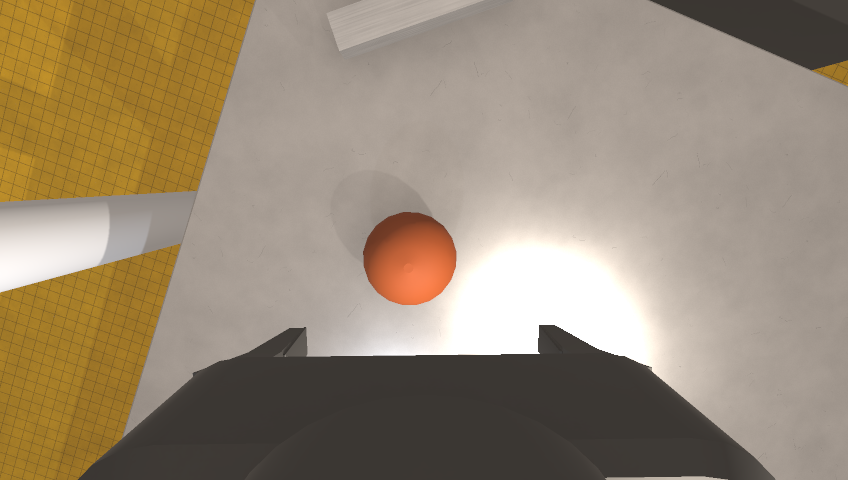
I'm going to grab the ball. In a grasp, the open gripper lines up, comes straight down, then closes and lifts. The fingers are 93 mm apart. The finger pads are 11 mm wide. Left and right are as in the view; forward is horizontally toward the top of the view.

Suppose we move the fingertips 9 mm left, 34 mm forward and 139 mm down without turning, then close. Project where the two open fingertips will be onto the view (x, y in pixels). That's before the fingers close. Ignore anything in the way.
(345, 221) and (474, 219)

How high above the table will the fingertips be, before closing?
62 mm

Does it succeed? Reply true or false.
false

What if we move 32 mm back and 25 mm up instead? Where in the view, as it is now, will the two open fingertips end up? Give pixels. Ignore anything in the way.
(291, 453) and (554, 450)

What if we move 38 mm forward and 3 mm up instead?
(300, 248) and (544, 245)

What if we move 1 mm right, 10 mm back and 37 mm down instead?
(329, 331) and (517, 329)

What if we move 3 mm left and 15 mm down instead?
(309, 327) and (521, 324)
